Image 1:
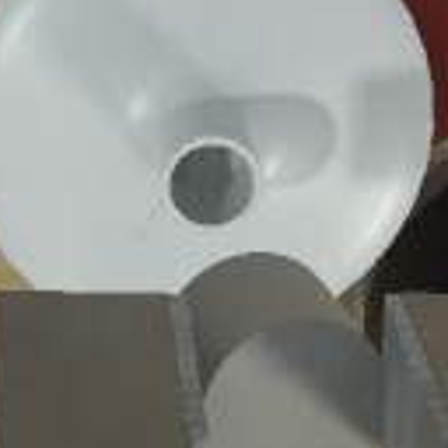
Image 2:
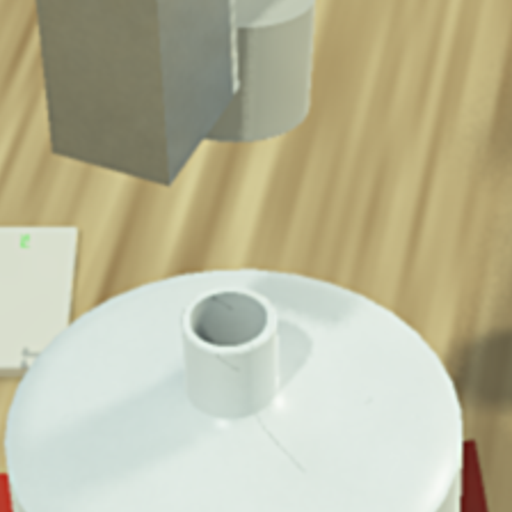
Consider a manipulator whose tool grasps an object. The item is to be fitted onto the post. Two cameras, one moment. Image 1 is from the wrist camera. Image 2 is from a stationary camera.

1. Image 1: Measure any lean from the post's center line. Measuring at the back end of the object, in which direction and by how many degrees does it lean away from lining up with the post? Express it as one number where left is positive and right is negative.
-11°
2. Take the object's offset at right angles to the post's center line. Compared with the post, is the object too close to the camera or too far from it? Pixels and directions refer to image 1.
Too far
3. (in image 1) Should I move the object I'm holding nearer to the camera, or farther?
I should move it nearer.
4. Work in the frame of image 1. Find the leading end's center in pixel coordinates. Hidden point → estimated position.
x=247, y=339
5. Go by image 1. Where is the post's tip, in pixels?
x=212, y=185
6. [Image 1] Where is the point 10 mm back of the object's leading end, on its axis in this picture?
x=286, y=398
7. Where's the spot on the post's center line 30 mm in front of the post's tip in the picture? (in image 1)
x=244, y=330
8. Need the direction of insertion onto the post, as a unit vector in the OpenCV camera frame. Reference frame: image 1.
[-0.06, -0.17, 0.98]
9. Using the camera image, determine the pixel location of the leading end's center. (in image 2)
x=230, y=104
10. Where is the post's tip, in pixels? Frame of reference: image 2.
x=228, y=319
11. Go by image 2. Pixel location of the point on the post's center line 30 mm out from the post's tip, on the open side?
x=218, y=100
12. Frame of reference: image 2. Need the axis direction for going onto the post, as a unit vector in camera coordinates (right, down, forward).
[0.02, 0.74, 0.68]
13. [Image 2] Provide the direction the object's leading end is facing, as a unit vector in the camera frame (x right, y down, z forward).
[-0.05, 0.85, 0.53]
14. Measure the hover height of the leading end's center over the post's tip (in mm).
29.5 mm
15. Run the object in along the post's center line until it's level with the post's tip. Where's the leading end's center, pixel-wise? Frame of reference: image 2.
x=239, y=319
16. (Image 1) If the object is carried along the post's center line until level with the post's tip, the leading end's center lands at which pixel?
x=215, y=195
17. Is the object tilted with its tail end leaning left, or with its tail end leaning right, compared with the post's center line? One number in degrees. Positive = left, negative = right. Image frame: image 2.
-4
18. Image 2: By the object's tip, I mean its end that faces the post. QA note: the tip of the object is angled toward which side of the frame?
Left
